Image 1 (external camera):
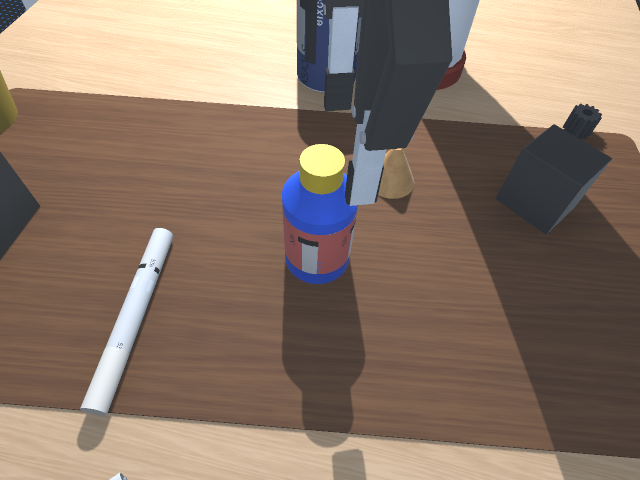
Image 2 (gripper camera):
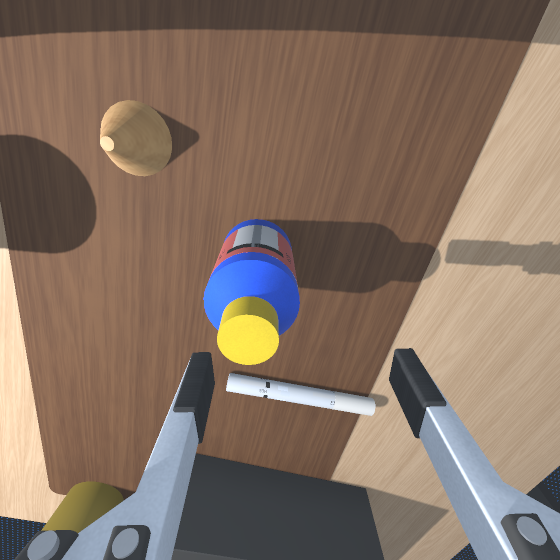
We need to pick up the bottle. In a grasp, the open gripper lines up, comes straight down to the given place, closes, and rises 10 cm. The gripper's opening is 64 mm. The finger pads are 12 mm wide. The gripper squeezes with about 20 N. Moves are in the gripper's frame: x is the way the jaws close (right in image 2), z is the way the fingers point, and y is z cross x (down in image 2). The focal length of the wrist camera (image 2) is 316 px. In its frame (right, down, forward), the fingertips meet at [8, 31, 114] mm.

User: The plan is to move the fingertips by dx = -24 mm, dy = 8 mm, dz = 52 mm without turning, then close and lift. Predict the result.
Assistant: It's held firmly, and lifts cleanly.

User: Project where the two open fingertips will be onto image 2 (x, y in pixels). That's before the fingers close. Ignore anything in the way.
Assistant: [184, 312] and [308, 310]

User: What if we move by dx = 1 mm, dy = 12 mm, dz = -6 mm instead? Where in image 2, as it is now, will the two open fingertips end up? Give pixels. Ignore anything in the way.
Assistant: [217, 407] and [395, 403]

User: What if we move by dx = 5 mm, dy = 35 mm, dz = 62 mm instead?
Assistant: [245, 340] and [355, 338]
